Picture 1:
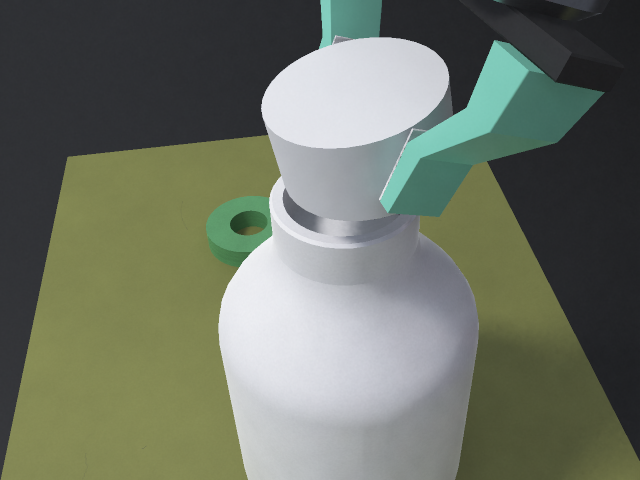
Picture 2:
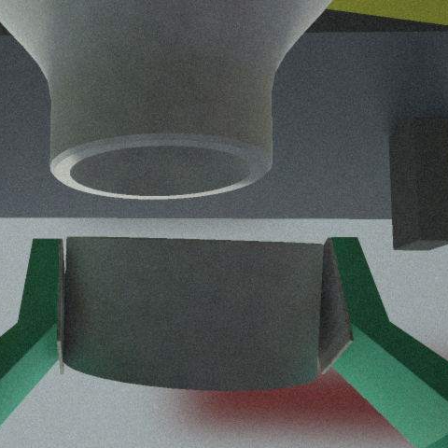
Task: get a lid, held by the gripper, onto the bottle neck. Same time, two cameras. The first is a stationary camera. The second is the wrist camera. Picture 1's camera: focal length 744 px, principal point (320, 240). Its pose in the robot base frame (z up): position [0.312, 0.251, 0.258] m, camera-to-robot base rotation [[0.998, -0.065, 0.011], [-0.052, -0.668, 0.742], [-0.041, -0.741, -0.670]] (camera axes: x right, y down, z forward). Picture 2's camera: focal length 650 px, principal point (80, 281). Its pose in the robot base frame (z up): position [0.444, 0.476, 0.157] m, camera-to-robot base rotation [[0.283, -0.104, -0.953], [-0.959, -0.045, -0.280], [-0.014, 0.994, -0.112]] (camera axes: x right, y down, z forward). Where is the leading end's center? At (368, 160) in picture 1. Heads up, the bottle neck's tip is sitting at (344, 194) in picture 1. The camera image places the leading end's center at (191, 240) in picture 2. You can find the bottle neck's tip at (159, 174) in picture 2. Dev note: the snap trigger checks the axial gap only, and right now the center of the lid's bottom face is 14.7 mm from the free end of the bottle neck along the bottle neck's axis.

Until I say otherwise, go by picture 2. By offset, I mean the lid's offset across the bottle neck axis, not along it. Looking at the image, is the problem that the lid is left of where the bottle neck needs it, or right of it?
It's right of it.
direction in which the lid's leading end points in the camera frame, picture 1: [0.21, 0.70, 0.69]
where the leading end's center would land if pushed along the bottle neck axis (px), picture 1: (368, 201)

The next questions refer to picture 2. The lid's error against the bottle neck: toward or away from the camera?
Toward
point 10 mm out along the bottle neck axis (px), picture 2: (159, 221)
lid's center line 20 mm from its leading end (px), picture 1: (356, 102)
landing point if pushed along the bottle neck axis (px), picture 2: (190, 167)
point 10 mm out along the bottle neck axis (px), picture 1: (344, 167)
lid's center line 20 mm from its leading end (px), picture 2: (186, 341)

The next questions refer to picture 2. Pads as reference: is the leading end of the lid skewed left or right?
right
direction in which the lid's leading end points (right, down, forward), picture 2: [0.03, -1.00, -0.06]

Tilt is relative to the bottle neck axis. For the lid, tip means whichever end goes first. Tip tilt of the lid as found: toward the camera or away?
As found, the tip is tilted 10° toward the camera.

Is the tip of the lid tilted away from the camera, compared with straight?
No
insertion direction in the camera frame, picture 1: [0.04, 0.74, 0.67]
